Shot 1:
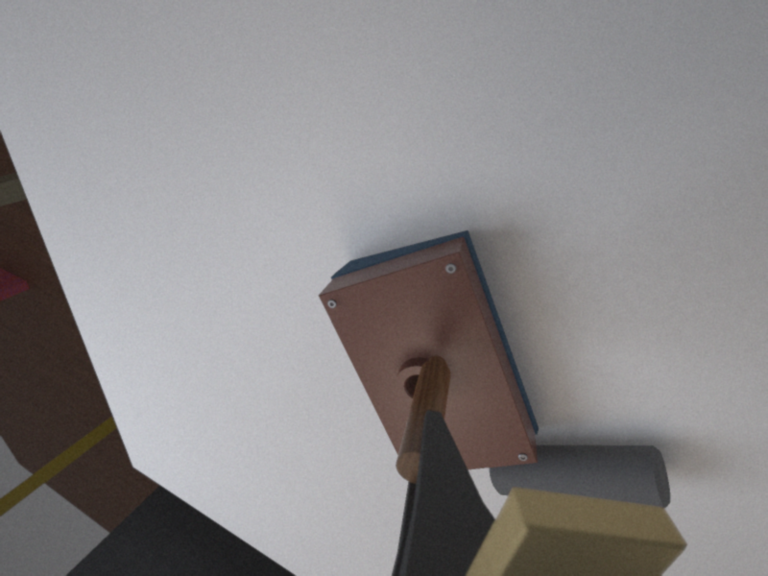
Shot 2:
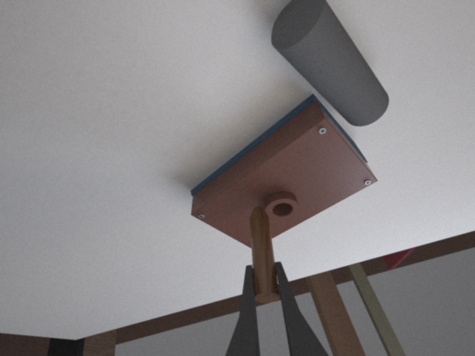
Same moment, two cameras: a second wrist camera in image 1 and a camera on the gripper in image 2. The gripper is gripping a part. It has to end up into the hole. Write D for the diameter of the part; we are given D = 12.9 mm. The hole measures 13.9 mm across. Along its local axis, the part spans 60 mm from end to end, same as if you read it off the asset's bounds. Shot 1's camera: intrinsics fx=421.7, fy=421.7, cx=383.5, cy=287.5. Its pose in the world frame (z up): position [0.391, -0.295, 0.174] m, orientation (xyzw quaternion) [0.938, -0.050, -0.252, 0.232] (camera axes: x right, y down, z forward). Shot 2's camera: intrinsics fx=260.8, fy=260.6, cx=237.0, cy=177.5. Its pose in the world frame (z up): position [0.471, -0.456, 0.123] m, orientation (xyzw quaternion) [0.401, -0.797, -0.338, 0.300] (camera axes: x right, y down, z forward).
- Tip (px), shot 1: (437, 363)
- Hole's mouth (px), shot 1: (420, 388)
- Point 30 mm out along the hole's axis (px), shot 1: (407, 435)
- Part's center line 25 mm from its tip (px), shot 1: (430, 399)
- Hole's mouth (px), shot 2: (282, 210)
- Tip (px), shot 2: (258, 210)
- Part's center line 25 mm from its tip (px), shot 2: (261, 241)
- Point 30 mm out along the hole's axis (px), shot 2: (290, 248)
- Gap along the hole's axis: 0.03 cm
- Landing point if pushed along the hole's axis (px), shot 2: (258, 209)
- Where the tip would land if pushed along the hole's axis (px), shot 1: (437, 362)

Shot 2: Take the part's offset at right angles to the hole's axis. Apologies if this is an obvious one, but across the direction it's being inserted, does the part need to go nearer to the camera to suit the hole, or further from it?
further

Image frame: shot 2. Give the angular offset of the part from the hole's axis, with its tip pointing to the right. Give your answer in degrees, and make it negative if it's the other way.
+2

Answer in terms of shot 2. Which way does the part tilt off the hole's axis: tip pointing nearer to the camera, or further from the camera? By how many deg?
1° further

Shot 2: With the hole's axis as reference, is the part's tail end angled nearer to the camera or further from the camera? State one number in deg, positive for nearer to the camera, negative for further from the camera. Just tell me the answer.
+1

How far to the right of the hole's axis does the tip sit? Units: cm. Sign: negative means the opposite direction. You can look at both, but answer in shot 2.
-1.60
